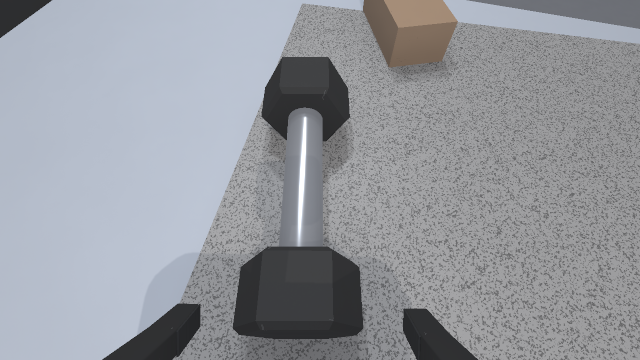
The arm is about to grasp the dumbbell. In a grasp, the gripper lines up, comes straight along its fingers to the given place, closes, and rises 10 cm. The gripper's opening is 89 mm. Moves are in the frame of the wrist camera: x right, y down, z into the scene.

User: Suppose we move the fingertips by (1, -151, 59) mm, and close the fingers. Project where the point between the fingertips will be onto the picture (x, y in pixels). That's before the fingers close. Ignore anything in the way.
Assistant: (309, 36)

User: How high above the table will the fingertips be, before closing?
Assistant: 71 mm

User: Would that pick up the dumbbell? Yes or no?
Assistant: No

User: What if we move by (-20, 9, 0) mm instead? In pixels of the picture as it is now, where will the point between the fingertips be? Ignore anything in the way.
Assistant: (255, 336)

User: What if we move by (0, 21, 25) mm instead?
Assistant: (304, 336)

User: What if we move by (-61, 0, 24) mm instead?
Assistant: (185, 296)

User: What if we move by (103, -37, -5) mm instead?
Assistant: (544, 235)

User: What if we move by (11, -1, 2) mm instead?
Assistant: (326, 313)

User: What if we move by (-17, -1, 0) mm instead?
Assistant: (263, 315)

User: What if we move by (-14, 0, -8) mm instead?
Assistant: (267, 326)
